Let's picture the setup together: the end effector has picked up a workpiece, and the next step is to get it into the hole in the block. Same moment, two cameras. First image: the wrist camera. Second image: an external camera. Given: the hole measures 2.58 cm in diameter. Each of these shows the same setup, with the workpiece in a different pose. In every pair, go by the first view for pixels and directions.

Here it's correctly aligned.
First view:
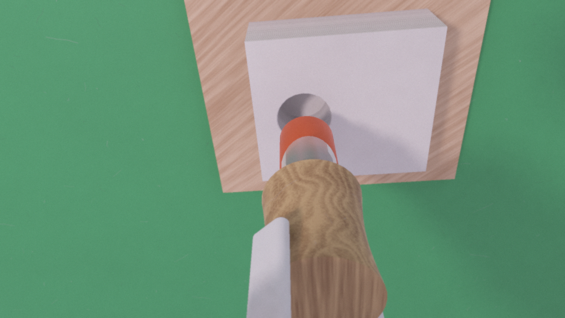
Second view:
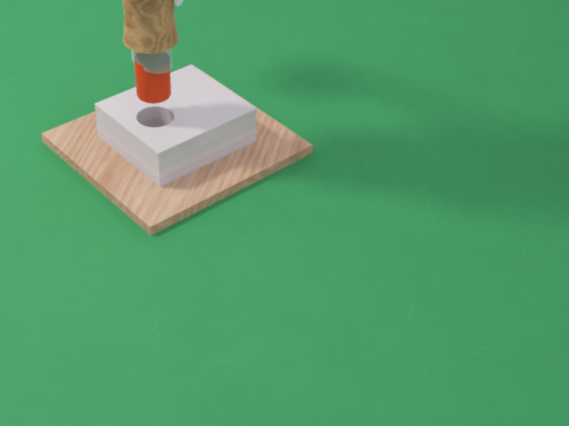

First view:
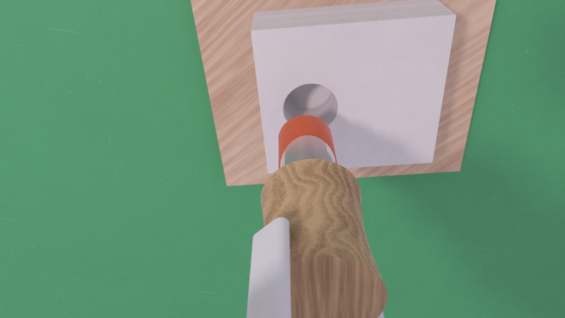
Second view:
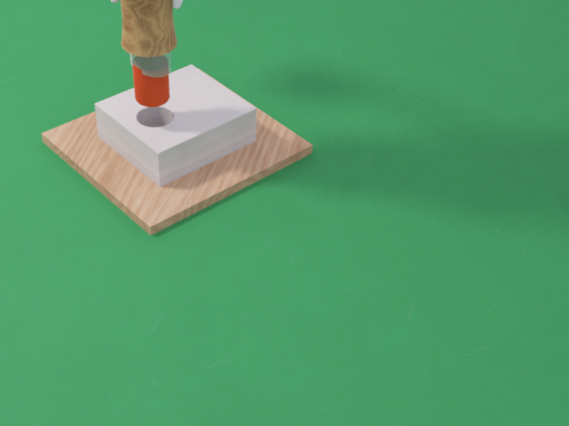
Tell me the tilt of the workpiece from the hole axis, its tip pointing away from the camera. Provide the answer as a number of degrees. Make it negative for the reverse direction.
0

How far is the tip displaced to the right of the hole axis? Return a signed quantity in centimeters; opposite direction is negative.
-0.41

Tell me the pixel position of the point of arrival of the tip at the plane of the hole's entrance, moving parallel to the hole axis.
(302, 116)

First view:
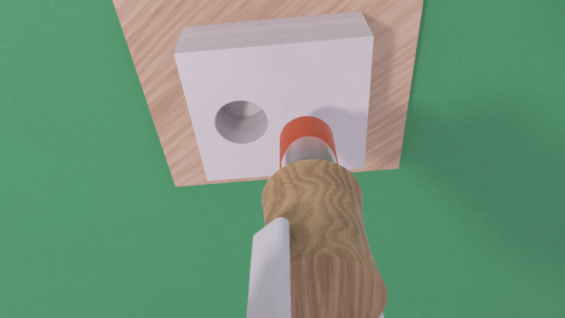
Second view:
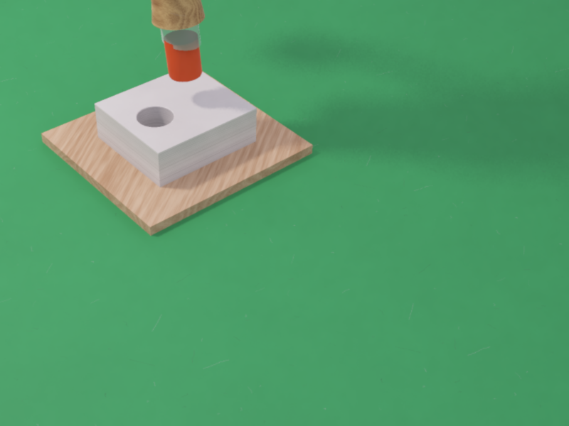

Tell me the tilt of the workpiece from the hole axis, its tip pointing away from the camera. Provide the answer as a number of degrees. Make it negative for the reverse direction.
6

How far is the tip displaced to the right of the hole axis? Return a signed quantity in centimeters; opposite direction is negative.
2.95

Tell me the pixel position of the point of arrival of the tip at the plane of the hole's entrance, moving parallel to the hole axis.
(302, 112)

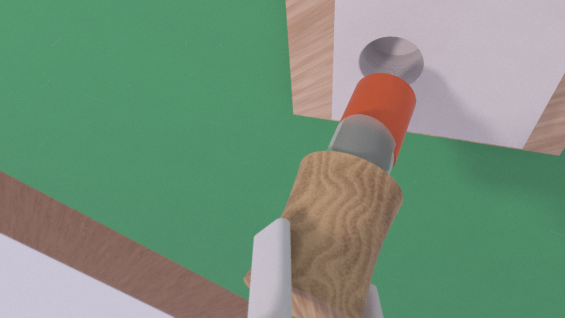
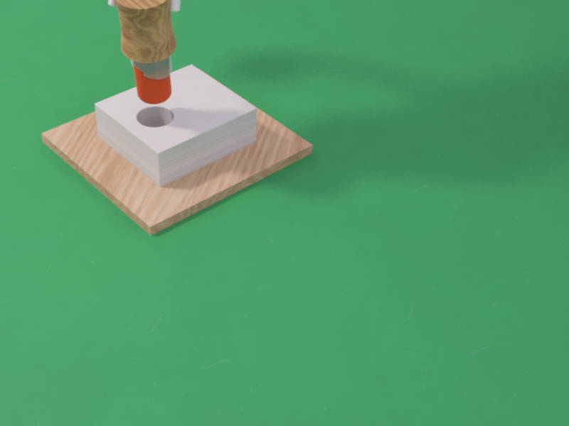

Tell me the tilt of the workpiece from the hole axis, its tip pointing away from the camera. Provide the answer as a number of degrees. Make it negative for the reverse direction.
-7

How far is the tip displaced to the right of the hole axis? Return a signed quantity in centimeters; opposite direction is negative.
0.06

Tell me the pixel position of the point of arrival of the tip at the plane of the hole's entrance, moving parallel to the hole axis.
(392, 65)

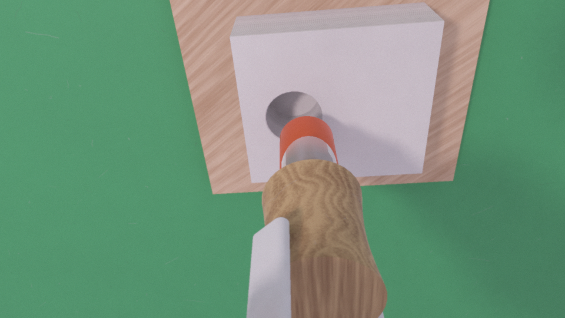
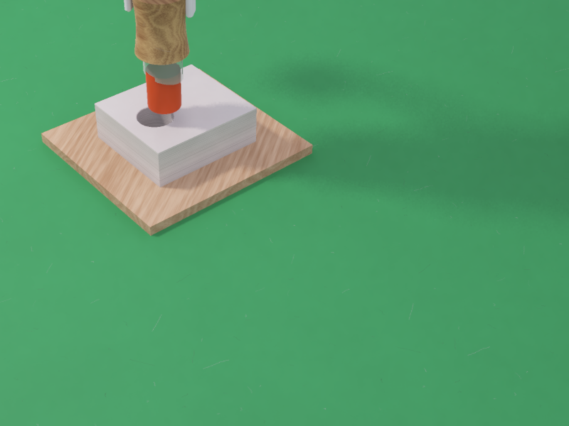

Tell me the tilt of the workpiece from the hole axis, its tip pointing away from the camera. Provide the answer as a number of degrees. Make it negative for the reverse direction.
0

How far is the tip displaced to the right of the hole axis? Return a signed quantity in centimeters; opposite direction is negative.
0.48

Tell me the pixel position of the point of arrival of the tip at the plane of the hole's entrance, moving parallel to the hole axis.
(305, 126)

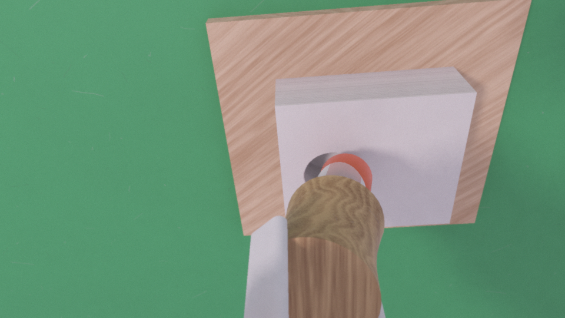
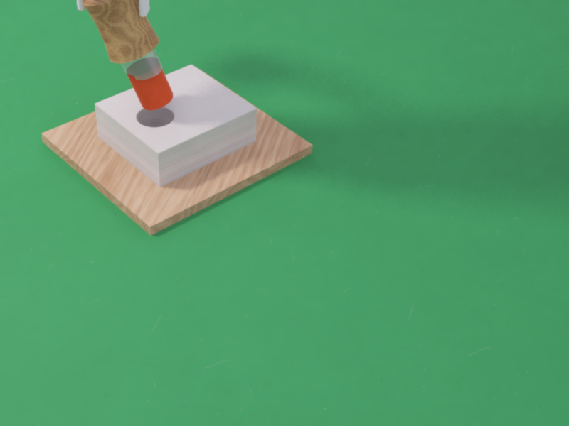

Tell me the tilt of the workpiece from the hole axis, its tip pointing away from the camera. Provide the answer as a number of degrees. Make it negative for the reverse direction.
17

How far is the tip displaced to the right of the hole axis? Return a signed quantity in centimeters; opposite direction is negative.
0.69

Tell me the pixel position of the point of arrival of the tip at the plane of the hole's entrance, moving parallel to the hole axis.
(344, 166)
